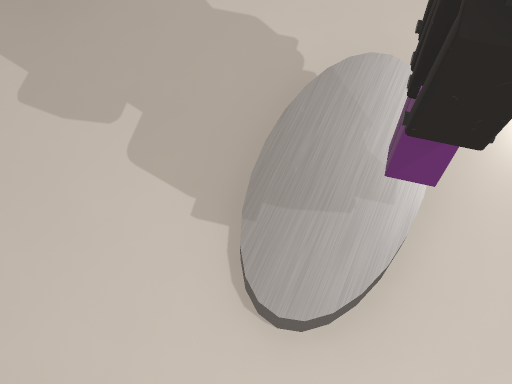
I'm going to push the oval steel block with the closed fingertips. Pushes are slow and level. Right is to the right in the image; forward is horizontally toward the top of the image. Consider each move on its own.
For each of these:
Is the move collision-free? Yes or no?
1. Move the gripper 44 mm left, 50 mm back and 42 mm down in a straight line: No
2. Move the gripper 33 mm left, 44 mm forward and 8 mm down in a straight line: Yes
